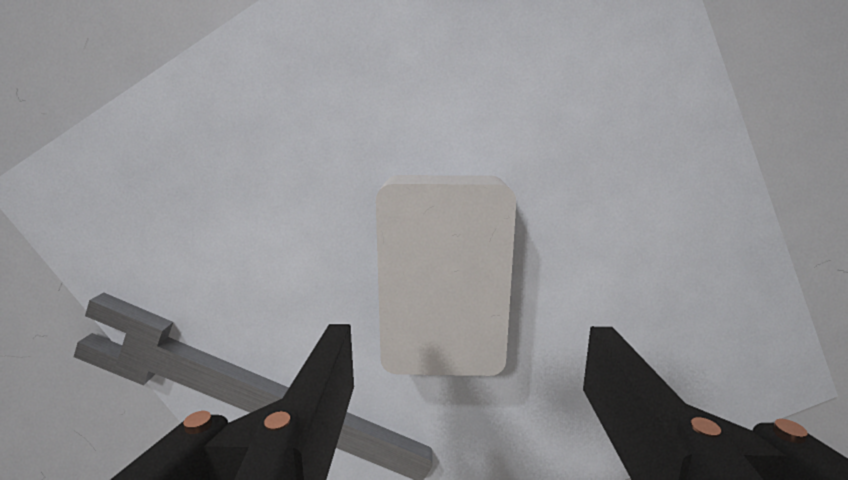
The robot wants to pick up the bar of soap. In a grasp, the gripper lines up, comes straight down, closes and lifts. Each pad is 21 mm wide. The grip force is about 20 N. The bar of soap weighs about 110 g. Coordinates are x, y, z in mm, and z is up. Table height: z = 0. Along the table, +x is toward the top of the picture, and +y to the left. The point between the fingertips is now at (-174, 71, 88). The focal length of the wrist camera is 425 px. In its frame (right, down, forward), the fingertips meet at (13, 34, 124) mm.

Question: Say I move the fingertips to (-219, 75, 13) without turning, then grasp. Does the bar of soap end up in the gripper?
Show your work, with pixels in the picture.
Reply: Open fingertips: (377, 353) and (516, 355)
Their height above the table: 13 mm
Way in: clear.
The fingers overlap it by 13 mm from their tips.
Width at the pads: 56 mm
Once gripped, the pads press on it head-on.
Weight: about 110 g
Center of mass: (443, 275), 40 mm horizontally from the middle of where it's gripped
The pads can hold that.
Answer: Yes

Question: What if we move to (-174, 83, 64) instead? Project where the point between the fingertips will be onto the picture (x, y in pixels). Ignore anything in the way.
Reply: (428, 319)

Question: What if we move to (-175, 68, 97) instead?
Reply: (483, 379)

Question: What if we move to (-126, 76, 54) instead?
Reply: (452, 176)

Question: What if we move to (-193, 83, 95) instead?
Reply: (426, 427)

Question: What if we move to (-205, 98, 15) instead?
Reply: (398, 330)

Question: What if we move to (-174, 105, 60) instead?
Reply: (368, 313)

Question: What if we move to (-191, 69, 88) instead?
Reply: (475, 406)
